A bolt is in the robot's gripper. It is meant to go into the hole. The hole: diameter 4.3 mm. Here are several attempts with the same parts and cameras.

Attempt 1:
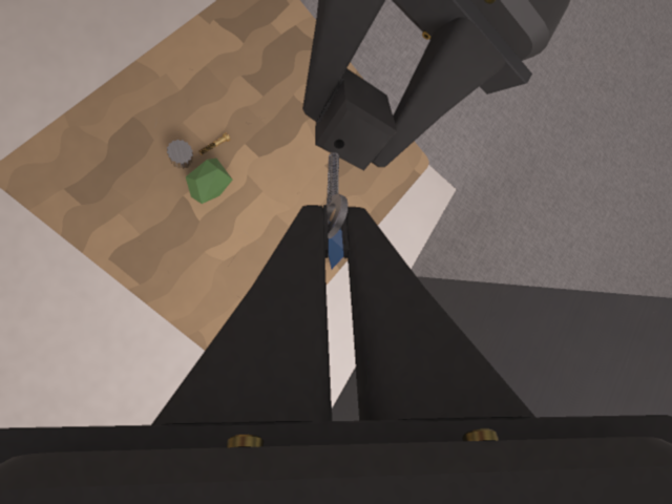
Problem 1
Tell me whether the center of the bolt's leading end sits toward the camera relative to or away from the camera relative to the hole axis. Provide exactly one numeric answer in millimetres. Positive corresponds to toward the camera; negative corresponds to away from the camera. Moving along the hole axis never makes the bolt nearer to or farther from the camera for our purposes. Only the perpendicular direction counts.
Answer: +2
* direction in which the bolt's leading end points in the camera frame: [0.02, -0.81, 0.59]

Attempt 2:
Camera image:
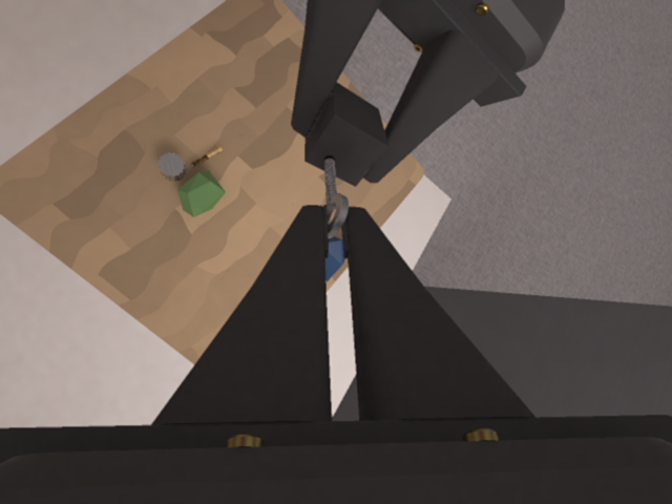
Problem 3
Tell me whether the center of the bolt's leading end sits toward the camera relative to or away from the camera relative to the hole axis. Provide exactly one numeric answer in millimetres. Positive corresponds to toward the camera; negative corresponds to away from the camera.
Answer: 0
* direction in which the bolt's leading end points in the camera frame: [-0.05, -0.74, 0.67]

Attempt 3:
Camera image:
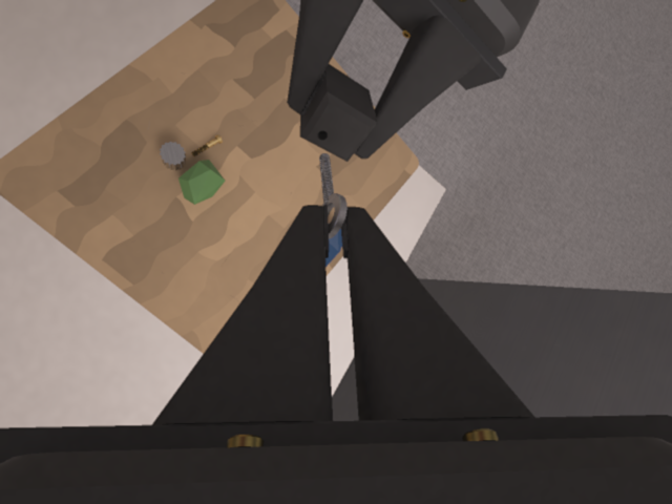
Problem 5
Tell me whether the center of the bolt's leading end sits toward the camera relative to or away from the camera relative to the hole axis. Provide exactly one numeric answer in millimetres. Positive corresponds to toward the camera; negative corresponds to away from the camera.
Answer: +2
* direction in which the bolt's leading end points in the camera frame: [-0.09, -0.80, 0.60]

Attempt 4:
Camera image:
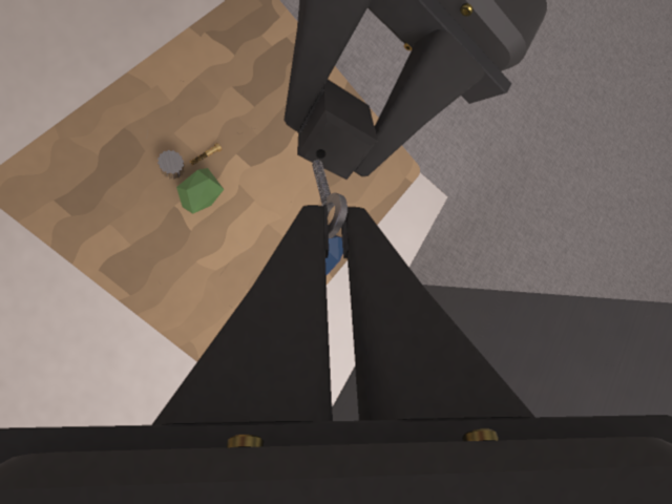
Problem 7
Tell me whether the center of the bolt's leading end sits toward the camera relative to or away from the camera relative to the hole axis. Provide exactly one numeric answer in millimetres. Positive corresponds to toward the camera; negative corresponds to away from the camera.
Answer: +1
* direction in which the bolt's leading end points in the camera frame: [-0.19, -0.72, 0.67]

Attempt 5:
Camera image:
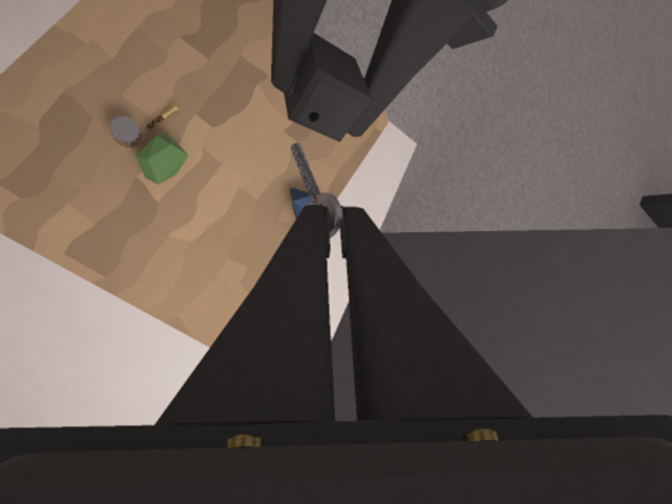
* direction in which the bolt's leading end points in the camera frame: [-0.35, -0.86, 0.36]

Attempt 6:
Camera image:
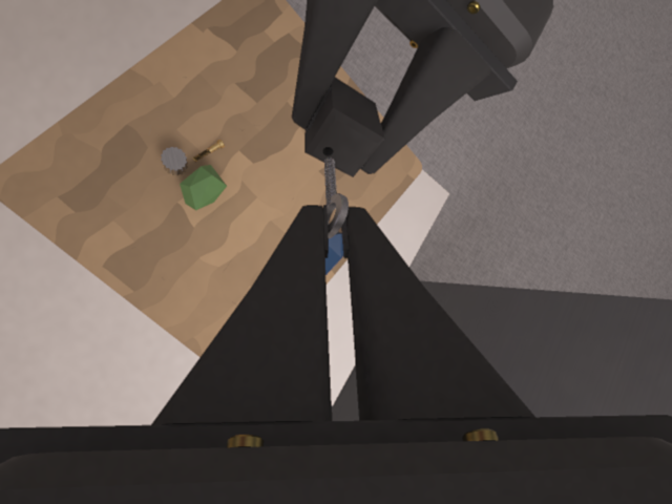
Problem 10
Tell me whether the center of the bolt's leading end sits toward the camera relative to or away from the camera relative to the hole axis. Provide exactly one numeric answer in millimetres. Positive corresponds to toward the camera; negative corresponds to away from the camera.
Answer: +2
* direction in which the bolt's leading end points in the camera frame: [-0.04, -0.75, 0.66]

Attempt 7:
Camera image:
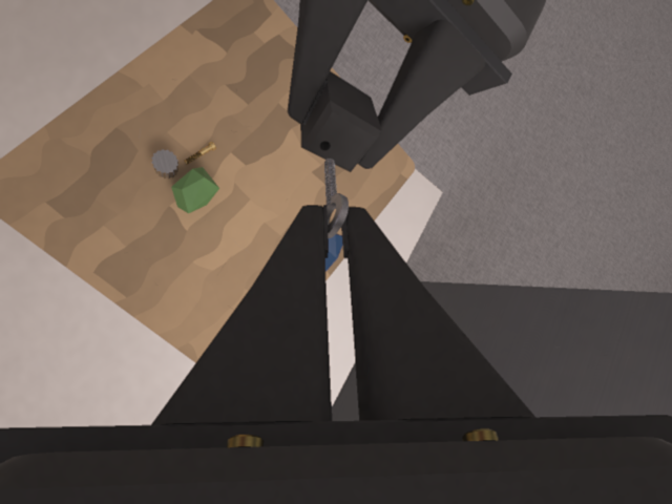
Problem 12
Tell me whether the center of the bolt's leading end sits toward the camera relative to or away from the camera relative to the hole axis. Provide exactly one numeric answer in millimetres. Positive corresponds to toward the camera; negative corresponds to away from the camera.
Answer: -1
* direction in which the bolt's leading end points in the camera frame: [-0.05, -0.74, 0.67]

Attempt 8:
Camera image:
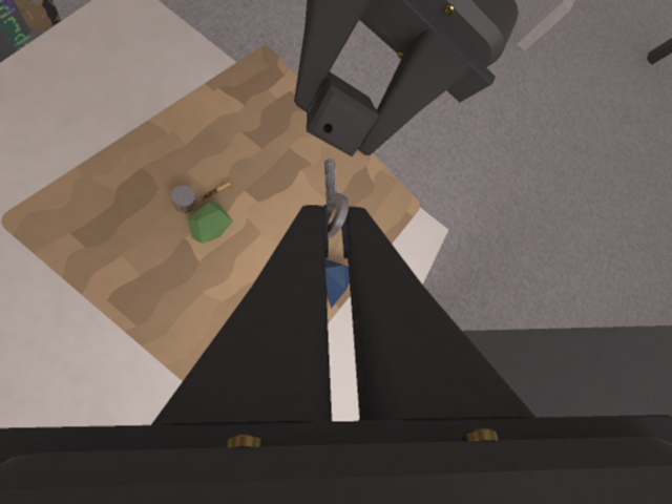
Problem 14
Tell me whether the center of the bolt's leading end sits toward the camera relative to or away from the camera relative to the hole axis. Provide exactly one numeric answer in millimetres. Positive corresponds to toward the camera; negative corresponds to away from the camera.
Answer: -3
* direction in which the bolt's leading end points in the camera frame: [-0.05, -0.74, 0.67]
